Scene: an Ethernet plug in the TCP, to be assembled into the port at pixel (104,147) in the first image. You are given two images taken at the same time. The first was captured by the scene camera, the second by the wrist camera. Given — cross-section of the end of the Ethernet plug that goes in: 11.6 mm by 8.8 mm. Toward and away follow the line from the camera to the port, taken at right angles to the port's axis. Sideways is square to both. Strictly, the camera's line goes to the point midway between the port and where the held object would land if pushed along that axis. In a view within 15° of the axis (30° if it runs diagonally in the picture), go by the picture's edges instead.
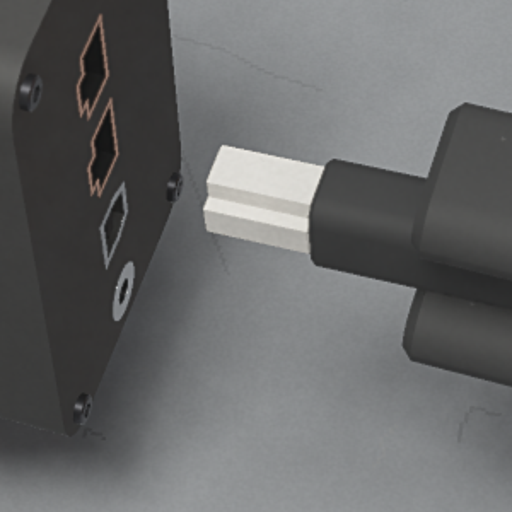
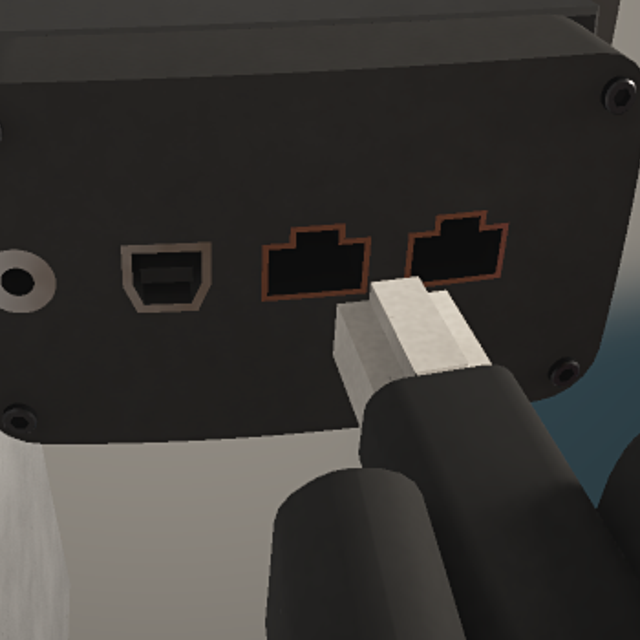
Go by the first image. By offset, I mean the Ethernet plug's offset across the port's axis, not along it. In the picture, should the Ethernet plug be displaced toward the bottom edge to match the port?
No

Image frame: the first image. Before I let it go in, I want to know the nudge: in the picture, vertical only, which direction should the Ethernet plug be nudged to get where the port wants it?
Up

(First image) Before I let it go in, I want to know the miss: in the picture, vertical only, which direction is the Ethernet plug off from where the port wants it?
Down

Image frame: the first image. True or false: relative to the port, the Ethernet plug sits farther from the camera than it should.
False

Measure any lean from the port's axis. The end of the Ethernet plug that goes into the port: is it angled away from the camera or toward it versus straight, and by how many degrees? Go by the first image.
Away from the camera, 1.9°

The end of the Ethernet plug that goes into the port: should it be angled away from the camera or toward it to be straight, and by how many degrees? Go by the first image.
Toward the camera, 1.9°

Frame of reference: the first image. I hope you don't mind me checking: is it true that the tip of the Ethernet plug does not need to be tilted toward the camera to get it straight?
No
